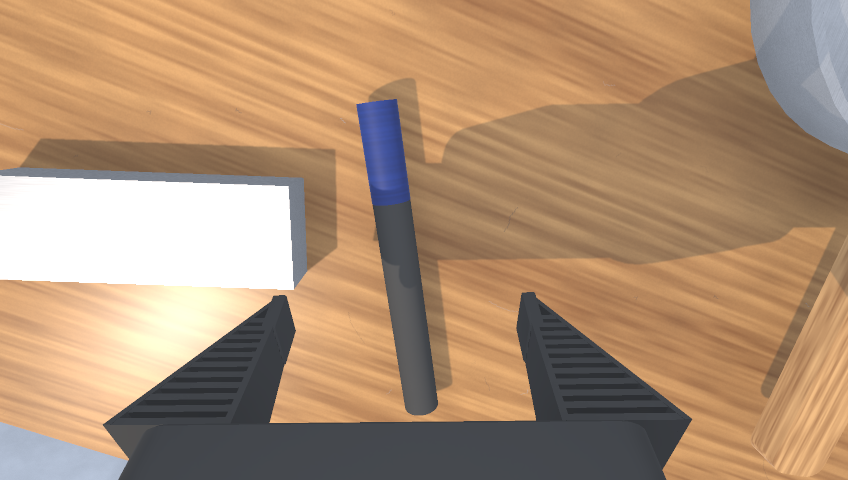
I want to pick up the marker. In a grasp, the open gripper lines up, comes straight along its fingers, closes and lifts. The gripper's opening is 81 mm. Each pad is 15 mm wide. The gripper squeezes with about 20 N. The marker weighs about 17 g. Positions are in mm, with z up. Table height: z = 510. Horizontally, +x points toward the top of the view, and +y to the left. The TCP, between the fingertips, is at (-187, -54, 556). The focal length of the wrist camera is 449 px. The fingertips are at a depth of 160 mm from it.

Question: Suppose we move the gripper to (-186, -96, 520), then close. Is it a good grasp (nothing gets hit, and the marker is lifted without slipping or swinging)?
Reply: No.
